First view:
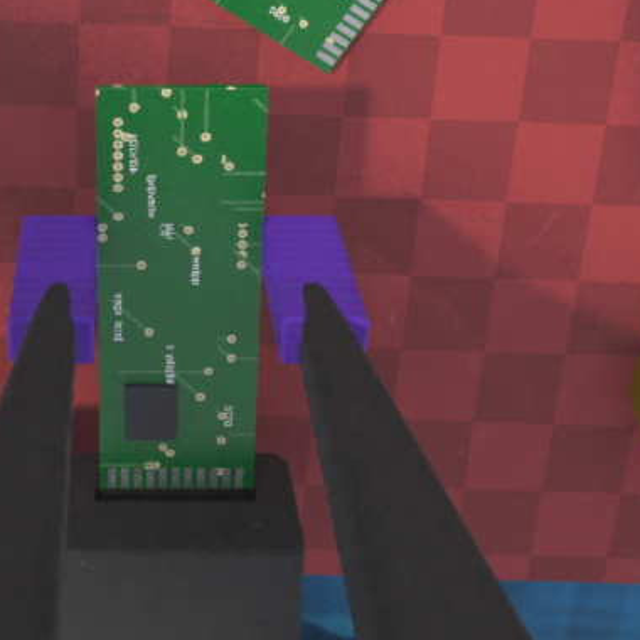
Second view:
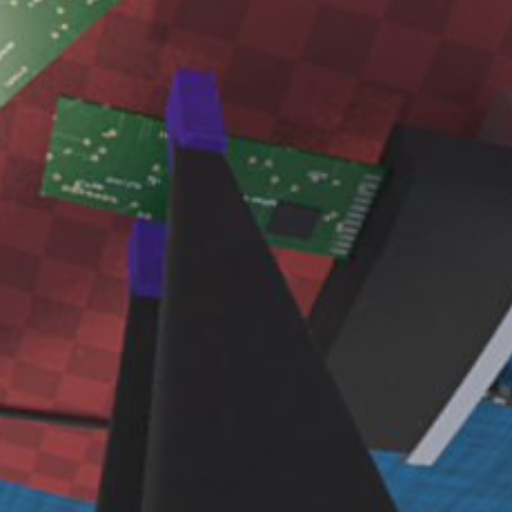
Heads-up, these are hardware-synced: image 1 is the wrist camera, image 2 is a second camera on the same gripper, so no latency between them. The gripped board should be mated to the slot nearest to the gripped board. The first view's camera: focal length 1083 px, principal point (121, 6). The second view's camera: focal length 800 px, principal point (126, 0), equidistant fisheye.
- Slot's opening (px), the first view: (175, 494)
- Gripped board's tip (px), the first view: (176, 485)
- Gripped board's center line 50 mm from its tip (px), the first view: (180, 201)
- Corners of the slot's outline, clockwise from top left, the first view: (95, 487), (255, 487), (257, 501), (95, 501)
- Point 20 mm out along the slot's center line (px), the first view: (177, 386)
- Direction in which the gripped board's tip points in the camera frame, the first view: [0.00, 0.96, 0.28]
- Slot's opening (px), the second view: (371, 216)
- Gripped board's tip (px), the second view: (365, 214)
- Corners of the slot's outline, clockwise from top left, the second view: (392, 163), (394, 171), (351, 265), (349, 257)
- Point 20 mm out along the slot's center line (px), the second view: (282, 198)
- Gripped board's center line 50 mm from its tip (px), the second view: (134, 165)
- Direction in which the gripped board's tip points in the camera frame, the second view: [0.97, 0.23, -0.02]
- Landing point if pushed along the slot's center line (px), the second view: (371, 216)
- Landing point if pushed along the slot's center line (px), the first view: (176, 493)
